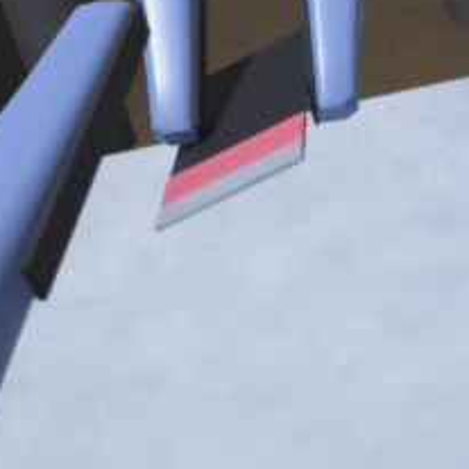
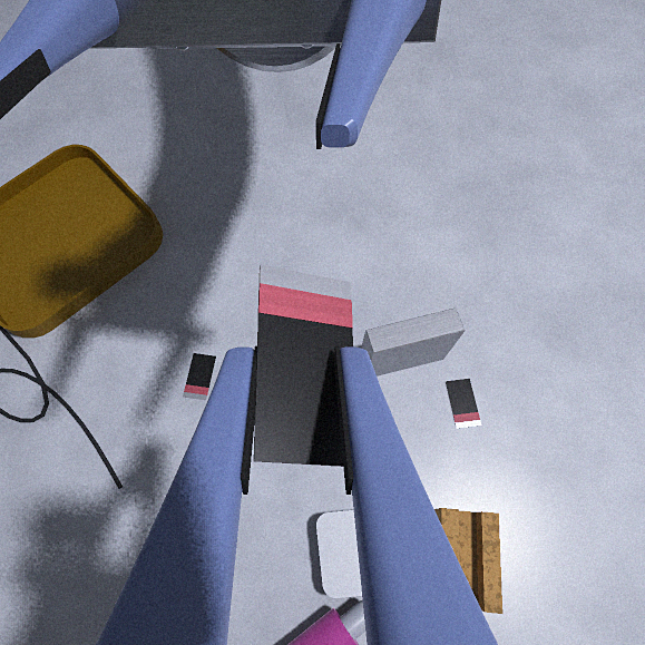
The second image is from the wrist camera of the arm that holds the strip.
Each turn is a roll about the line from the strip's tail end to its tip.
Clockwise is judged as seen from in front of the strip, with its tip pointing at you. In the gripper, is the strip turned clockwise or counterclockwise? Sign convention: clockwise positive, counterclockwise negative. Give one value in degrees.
-19.5

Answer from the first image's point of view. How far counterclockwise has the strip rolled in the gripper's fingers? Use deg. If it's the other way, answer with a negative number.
19.5

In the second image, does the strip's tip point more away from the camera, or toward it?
away

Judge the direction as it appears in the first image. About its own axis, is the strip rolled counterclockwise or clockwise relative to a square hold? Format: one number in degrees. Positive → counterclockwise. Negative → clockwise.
19.5

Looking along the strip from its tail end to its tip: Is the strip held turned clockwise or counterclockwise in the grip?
clockwise
